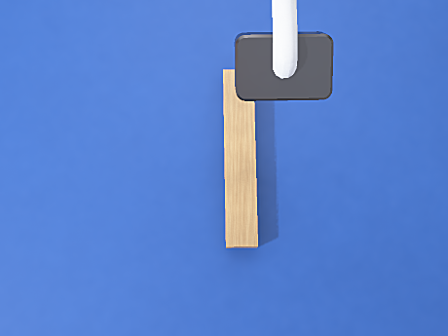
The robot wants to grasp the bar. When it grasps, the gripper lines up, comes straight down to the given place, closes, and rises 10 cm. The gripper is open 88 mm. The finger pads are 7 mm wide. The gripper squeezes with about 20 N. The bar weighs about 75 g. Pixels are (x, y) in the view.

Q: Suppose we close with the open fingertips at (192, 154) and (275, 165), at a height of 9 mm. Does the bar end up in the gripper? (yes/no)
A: yes
